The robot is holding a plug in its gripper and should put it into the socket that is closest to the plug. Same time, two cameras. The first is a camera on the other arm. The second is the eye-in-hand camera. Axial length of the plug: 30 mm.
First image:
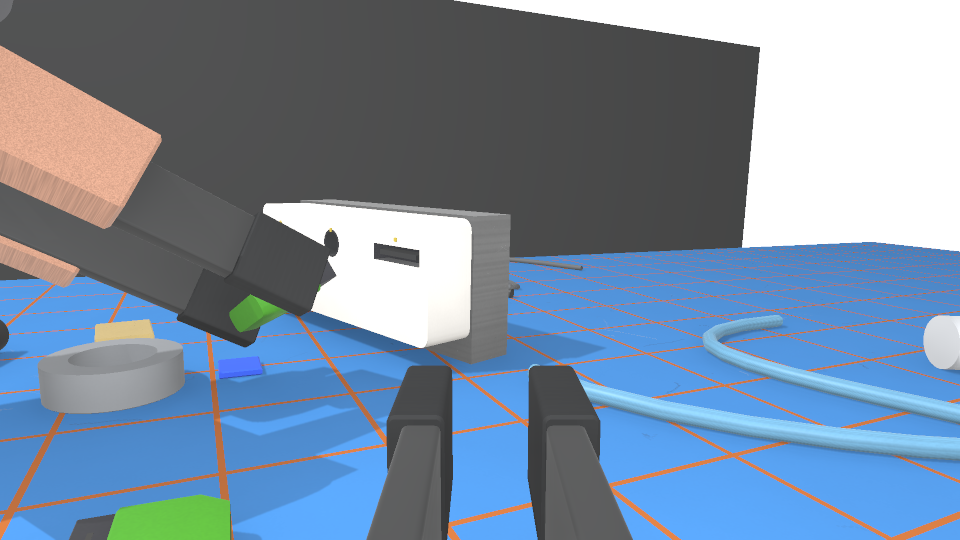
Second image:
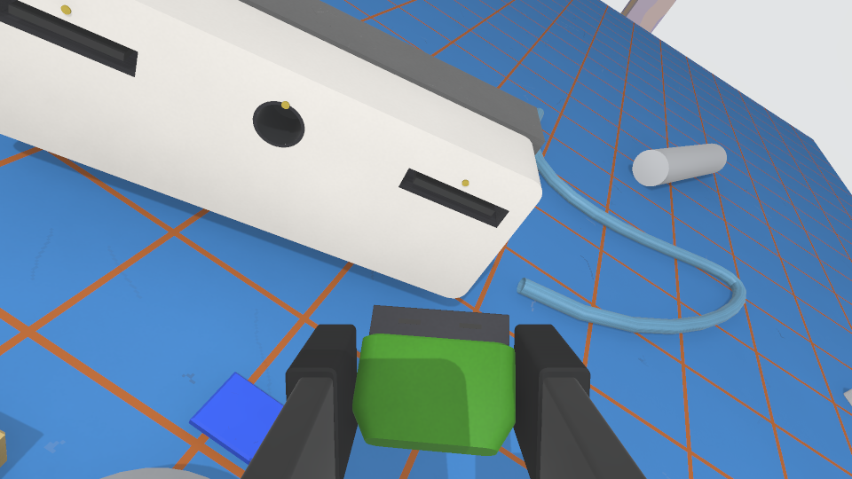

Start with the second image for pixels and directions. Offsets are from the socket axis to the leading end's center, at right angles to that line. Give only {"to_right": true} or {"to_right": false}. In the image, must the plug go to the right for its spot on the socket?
{"to_right": true}
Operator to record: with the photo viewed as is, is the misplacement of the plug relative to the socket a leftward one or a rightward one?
Leftward
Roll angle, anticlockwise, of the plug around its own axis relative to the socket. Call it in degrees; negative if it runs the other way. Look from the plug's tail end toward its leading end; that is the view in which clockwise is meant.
26
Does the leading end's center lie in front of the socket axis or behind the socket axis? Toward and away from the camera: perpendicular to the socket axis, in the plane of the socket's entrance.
Behind
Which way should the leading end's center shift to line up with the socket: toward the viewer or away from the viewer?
Toward
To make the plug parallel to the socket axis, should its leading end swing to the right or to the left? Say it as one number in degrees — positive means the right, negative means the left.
-3
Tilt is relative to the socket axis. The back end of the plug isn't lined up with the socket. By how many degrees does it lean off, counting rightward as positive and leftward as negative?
-3°
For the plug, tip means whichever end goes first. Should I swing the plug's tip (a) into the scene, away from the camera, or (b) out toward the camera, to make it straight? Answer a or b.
a
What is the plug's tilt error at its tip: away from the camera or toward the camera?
The tip is off by 17° toward the camera.
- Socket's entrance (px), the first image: (395, 254)
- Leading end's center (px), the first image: (314, 280)
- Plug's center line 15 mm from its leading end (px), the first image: (281, 296)
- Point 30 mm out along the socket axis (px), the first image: (332, 260)
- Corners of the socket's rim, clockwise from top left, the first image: (373, 242), (419, 250), (419, 267), (373, 258)
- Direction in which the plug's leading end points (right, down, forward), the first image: [0.63, -0.39, 0.68]
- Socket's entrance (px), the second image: (454, 199)
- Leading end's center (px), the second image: (441, 315)
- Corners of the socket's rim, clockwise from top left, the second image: (408, 167), (509, 211), (496, 228), (398, 187)
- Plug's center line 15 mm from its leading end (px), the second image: (435, 378)
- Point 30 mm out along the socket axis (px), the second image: (454, 274)
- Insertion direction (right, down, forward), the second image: [0.04, -0.65, 0.76]
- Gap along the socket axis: 37.8 mm
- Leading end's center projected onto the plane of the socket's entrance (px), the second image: (443, 215)
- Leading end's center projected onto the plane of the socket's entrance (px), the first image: (395, 270)
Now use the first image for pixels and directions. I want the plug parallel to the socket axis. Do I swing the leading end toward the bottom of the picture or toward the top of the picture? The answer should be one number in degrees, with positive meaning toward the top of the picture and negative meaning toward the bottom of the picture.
-17
